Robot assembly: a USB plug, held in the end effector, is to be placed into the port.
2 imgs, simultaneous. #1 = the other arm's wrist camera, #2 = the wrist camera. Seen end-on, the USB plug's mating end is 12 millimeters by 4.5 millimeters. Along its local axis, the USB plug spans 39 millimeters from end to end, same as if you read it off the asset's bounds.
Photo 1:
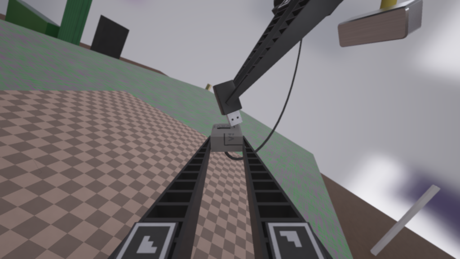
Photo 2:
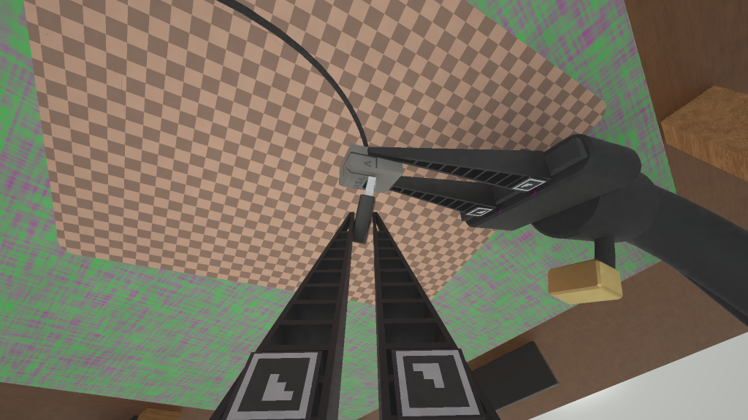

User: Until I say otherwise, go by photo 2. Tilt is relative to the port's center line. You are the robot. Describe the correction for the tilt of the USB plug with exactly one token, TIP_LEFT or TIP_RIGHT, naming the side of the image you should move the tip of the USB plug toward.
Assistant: TIP_LEFT
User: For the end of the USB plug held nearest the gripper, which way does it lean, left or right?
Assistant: left
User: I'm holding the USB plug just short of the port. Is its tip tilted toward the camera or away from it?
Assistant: Toward the camera.
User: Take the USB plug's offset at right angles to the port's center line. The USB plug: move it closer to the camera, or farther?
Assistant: Farther
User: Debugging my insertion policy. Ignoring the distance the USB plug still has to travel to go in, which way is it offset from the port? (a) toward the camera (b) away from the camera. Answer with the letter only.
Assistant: a
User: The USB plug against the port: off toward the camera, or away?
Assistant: toward the camera
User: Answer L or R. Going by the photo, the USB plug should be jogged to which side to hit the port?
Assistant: L
